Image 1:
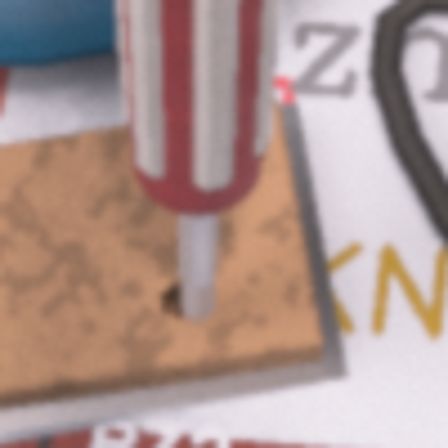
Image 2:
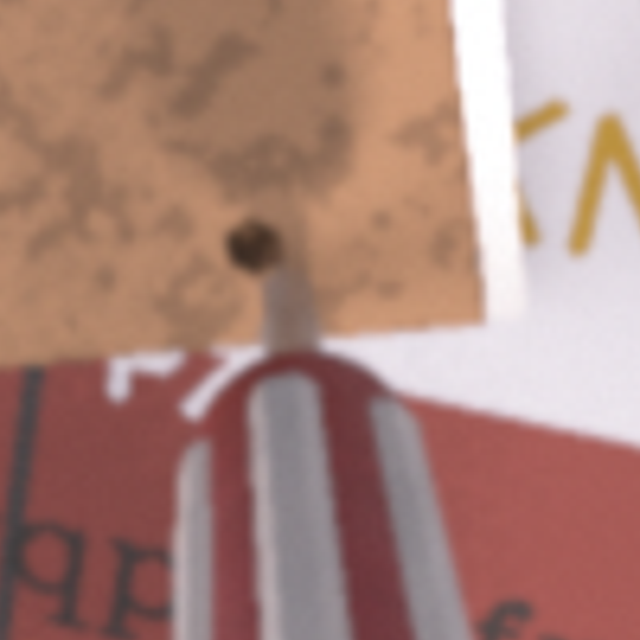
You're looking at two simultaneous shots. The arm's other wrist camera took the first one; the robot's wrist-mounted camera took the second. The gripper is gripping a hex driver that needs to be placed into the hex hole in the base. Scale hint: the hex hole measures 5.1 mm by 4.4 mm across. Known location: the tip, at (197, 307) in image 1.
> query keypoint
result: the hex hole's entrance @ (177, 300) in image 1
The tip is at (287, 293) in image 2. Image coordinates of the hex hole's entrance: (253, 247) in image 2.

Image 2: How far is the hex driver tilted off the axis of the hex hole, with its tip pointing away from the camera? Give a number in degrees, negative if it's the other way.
+8
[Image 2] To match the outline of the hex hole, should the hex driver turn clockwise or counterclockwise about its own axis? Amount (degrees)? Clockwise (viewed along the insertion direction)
Can't tell exactly from this view: probably between 14° clockwise and 15° counterclockwise. A closer look or another angle would help.
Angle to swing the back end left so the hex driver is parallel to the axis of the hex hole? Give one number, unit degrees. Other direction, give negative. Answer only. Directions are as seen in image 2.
+4
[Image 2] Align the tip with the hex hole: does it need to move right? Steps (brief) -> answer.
Tip at (287, 293), hex hole at (253, 247)
Gap along the axis ≈ 3.7 mm
Pushed straight in, it lands at (289, 274)
Its miss has a component of 40.0 px right
Scale that way ≈ 12.82 px/mm
Offset = 40.0 / 12.82 = 3.1 mm
=> No
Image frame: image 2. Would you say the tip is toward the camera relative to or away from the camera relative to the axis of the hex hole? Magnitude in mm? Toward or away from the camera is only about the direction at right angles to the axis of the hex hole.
Away, 1.8 mm
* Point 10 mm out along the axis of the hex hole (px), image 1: (170, 275)
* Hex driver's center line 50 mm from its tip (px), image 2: (314, 537)
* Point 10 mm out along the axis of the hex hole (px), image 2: (244, 300)
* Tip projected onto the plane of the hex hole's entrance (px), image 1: (199, 315)
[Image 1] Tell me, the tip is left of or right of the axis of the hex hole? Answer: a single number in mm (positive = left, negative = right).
-2.3
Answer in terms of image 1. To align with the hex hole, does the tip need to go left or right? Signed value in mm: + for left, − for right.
+2.3
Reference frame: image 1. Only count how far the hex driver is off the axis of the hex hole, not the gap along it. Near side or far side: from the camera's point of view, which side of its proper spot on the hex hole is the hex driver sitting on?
Near side
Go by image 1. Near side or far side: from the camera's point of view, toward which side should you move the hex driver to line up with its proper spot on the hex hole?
Far side
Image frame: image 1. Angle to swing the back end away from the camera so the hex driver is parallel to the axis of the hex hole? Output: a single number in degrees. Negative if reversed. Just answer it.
-7
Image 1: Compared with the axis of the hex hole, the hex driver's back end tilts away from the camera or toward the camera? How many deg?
Away, 7°
